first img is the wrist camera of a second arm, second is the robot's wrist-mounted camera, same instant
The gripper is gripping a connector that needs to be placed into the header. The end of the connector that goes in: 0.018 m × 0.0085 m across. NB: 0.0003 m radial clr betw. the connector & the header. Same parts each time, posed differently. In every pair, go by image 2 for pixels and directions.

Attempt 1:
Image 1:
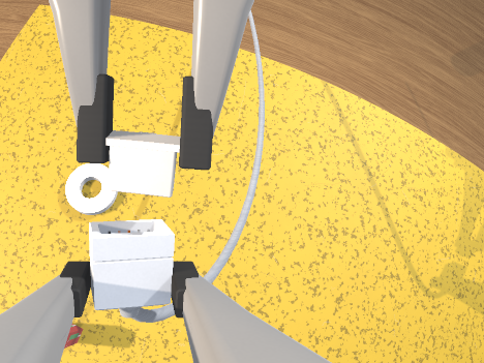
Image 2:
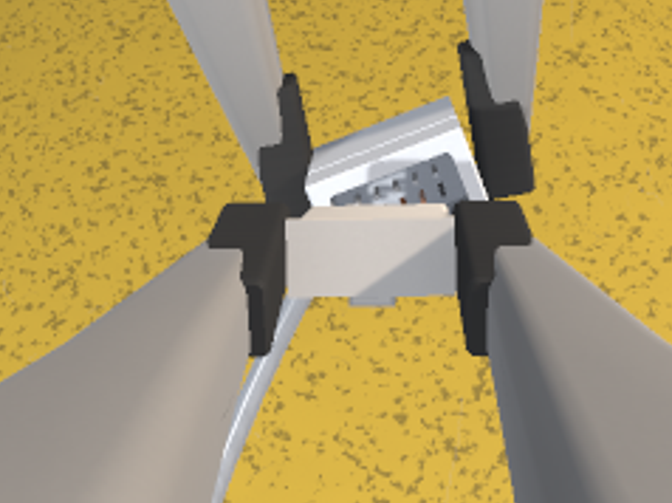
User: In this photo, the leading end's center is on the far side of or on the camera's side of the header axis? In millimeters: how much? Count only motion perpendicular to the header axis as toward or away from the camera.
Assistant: 0.9 mm to the far side
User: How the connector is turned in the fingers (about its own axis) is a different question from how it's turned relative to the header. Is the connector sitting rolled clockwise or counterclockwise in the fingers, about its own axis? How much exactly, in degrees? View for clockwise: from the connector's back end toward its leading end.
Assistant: 1 deg counterclockwise
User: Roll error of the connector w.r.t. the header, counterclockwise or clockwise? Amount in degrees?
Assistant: 20 deg clockwise
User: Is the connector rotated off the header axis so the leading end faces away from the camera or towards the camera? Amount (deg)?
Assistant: 10 deg away
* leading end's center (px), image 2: [378, 237]
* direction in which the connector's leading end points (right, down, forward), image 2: [0.08, -0.06, 0.99]

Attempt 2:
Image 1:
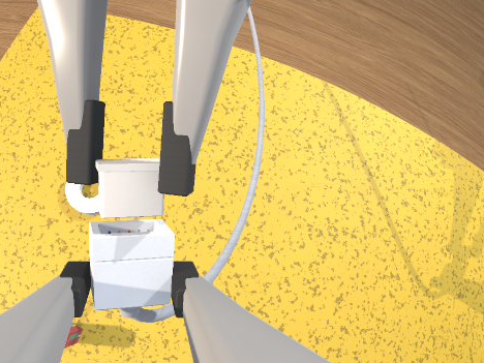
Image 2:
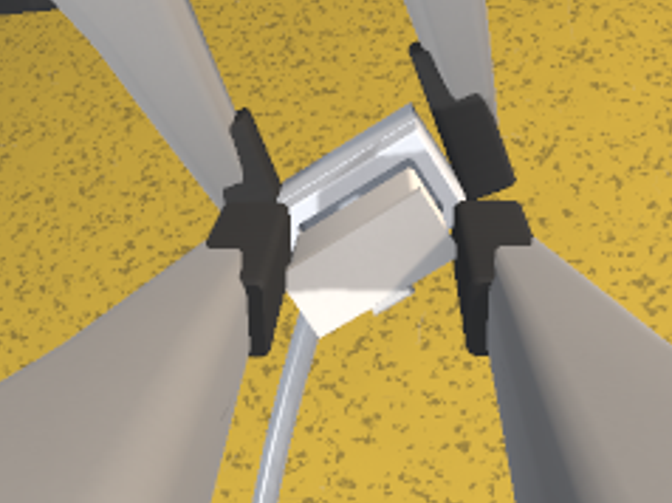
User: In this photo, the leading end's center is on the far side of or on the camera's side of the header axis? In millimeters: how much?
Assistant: 0.0 mm
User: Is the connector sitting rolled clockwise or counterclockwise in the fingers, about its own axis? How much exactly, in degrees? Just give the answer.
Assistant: 31 deg counterclockwise
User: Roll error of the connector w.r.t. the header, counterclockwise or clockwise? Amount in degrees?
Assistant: 0 deg
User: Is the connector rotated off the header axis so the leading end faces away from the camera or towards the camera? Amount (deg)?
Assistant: 0 deg
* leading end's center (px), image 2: [369, 228]
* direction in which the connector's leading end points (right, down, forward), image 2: [0.01, -0.20, 0.98]

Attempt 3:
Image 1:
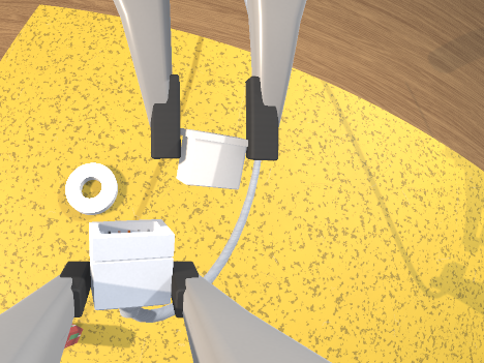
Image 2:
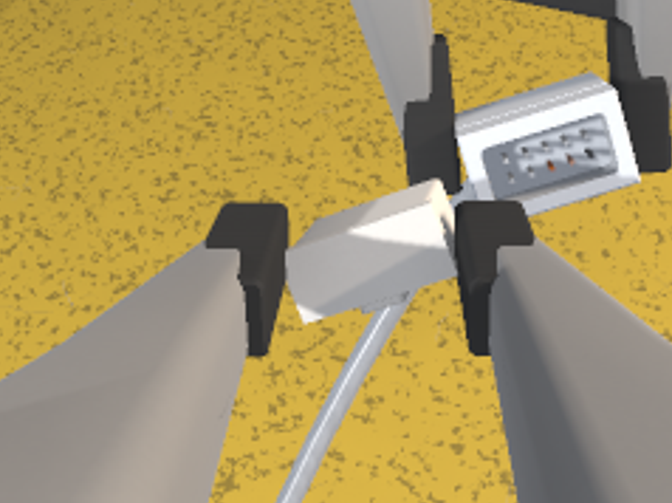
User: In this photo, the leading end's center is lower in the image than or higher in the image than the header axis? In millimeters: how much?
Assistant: 6.8 mm lower
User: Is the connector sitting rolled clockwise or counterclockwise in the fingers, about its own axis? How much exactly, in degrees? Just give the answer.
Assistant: 21 deg counterclockwise
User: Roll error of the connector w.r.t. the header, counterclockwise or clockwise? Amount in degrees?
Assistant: 4 deg counterclockwise
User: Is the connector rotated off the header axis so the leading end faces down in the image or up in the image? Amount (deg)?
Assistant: 1 deg up
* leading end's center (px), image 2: [386, 228]
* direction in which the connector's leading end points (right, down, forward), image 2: [0.18, -0.19, 0.96]

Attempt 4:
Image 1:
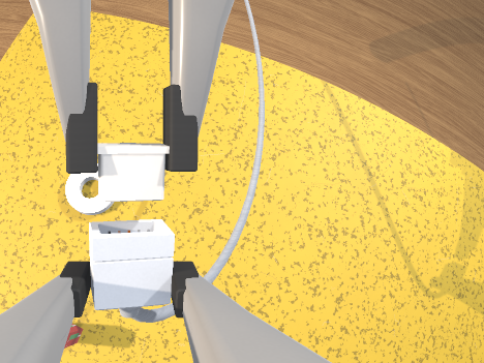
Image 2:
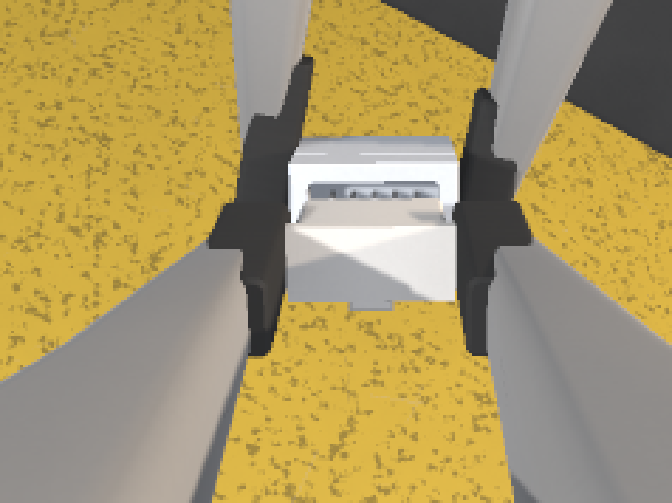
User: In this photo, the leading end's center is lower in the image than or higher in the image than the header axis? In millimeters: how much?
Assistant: 0.0 mm
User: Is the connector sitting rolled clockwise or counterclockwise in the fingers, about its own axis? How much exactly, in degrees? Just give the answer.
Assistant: 0 deg
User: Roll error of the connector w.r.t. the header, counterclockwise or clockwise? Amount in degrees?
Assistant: 0 deg
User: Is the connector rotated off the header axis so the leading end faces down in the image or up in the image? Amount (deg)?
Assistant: 0 deg
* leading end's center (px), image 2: [372, 230]
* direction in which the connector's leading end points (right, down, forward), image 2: [0.03, -0.17, 0.99]
